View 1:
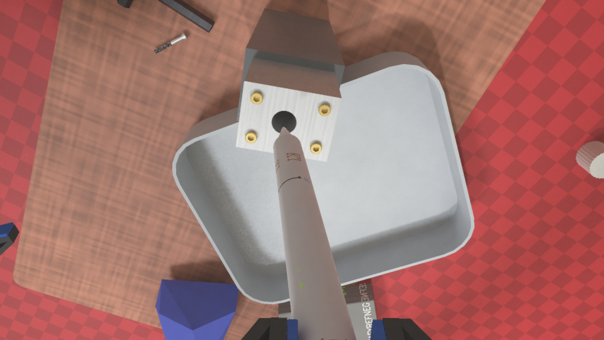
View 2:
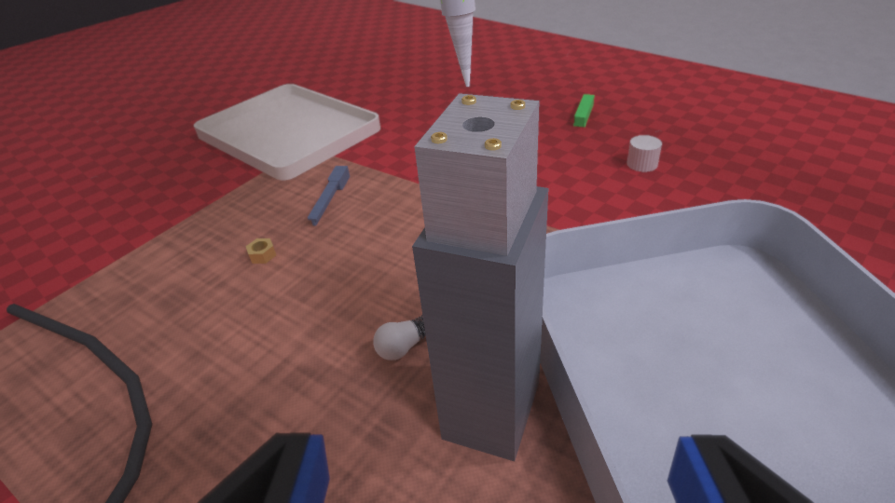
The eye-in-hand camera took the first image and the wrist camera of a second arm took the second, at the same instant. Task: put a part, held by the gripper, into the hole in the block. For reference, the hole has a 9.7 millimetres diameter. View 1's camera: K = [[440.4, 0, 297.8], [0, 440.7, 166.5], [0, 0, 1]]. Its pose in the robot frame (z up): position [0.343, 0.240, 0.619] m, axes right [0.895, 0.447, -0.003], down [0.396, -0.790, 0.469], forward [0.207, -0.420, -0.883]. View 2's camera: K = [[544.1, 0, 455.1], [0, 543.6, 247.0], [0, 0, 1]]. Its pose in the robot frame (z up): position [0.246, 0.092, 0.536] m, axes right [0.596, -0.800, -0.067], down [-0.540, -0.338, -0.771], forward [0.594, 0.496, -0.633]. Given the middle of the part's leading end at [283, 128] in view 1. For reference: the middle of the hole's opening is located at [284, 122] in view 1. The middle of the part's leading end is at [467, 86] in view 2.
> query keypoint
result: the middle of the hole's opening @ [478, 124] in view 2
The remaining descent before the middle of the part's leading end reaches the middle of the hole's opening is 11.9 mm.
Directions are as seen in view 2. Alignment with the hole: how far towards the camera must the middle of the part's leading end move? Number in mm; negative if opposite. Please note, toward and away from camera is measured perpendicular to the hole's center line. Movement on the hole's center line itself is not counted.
1
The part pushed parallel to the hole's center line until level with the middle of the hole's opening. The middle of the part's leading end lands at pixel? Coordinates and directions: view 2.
[469, 123]
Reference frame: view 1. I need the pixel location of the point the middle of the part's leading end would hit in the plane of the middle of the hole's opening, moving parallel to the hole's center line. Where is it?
[284, 115]
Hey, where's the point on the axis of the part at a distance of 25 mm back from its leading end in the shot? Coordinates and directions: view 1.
[288, 153]
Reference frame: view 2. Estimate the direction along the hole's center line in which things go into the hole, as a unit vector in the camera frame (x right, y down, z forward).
[0.07, 0.77, 0.63]
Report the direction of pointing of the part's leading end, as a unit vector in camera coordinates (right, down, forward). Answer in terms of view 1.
[-0.09, -0.39, 0.92]
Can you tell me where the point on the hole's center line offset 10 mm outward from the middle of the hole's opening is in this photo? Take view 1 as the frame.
[283, 132]
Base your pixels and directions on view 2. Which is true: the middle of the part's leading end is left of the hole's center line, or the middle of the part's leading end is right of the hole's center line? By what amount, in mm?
3 mm left
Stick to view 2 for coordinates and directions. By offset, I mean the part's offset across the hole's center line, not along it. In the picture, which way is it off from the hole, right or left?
left
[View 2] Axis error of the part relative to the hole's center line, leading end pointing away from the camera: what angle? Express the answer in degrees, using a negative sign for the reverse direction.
-6
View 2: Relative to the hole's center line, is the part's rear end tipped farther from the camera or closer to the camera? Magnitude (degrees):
6 degrees farther
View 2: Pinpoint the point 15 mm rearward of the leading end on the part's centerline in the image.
[461, 31]
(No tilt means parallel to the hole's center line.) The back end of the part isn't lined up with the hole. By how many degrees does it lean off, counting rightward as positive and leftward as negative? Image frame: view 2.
-4°
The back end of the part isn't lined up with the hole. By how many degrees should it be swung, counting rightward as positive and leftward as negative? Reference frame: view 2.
+4°
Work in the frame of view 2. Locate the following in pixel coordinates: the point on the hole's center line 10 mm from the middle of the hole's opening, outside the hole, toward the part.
[477, 92]
